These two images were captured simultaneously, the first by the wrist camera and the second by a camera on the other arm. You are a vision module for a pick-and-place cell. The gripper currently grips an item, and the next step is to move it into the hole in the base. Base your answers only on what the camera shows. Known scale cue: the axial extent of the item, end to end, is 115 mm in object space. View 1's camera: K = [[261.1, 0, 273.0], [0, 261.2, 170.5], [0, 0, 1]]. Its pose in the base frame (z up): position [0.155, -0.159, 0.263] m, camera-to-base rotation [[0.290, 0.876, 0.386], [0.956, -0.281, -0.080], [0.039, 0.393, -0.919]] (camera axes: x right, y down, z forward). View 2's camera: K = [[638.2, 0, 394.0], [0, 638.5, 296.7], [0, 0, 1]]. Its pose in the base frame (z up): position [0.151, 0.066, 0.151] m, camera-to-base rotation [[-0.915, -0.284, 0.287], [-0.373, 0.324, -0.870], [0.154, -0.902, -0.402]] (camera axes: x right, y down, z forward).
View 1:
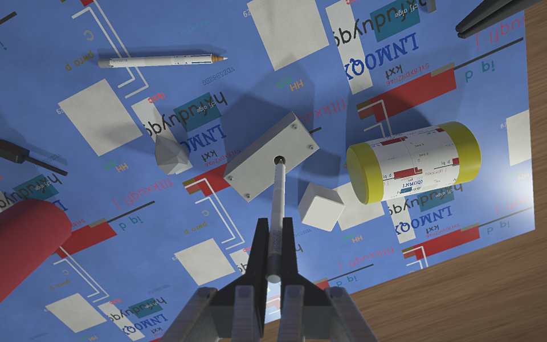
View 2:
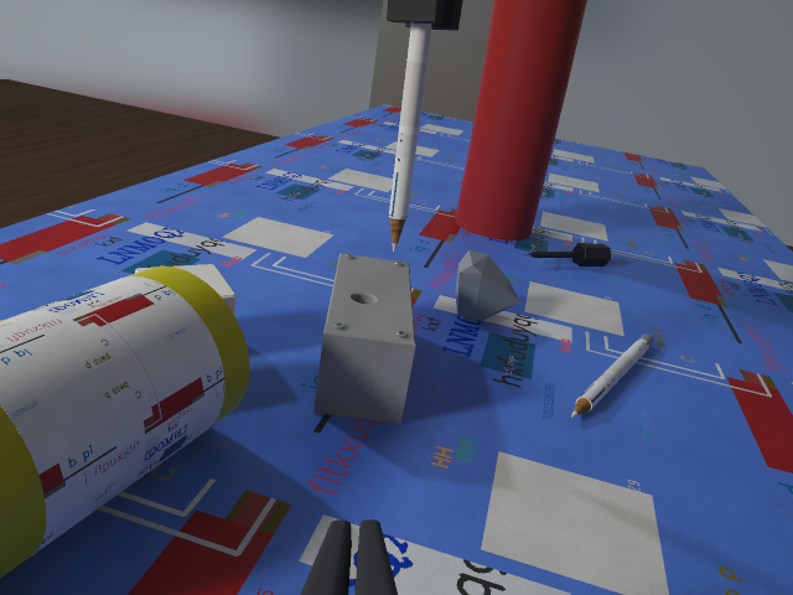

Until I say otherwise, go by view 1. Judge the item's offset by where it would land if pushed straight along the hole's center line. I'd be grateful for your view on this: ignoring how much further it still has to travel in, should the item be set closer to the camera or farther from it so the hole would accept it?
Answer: farther

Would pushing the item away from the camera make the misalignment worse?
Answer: No

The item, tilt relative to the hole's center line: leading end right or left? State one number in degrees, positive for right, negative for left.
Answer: 6

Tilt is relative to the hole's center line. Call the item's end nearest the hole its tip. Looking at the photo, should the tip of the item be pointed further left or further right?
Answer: It should be pointed further left.

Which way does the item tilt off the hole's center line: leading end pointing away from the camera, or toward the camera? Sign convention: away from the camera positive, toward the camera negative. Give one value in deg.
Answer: -6

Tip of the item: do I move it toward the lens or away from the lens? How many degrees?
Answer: Away from the lens, 6°
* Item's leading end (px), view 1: (280, 159)
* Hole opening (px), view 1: (279, 161)
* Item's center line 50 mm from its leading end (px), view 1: (278, 194)
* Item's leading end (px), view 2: (394, 251)
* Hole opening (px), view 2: (364, 298)
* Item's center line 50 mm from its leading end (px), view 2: (409, 125)
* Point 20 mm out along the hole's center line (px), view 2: (370, 255)
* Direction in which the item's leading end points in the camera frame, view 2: [-0.12, 0.96, 0.27]
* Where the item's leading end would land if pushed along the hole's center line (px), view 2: (384, 307)
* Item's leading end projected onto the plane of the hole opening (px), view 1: (279, 149)
